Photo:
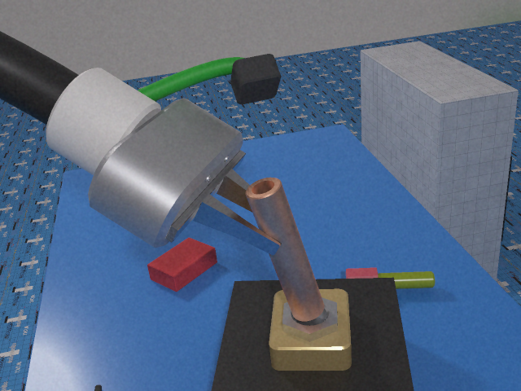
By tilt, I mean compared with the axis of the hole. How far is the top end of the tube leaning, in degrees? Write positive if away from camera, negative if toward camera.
-3.3°
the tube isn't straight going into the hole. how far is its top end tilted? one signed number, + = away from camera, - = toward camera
-3.3°
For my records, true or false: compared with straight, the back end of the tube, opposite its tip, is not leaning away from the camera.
True
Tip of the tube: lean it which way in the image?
Left
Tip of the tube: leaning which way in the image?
Right
